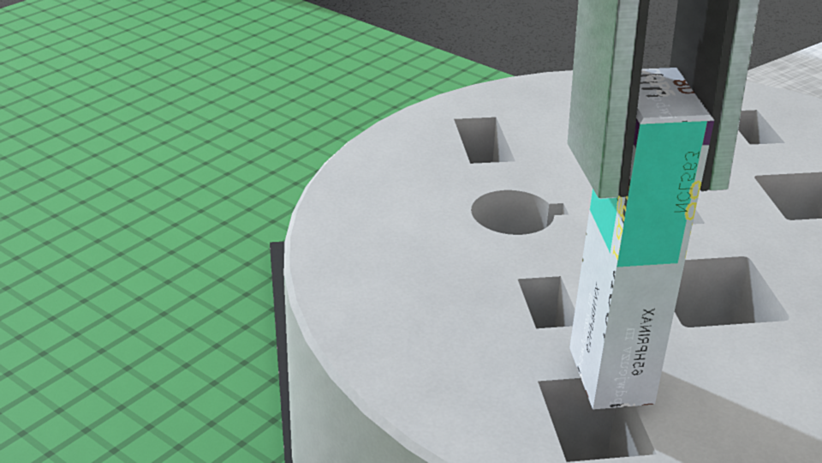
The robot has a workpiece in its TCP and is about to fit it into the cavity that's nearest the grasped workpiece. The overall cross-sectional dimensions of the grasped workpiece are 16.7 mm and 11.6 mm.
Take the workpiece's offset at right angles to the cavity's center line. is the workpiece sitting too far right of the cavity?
yes
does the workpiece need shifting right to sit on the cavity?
no
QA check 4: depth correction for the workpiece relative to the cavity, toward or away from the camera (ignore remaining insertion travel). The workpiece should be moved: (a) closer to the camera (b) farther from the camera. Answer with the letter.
a
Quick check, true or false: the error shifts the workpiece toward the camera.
False
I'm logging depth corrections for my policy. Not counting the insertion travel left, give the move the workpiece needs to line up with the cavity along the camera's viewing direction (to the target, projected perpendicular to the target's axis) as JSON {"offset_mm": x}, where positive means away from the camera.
{"offset_mm": -9.1}
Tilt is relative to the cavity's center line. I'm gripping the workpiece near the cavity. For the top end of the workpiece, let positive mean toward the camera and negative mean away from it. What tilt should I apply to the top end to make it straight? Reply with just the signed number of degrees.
-2
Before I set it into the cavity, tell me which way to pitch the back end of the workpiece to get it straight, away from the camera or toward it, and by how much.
Away from the camera by 2°
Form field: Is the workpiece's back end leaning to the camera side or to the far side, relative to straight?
The back end leans 2° to the camera side.
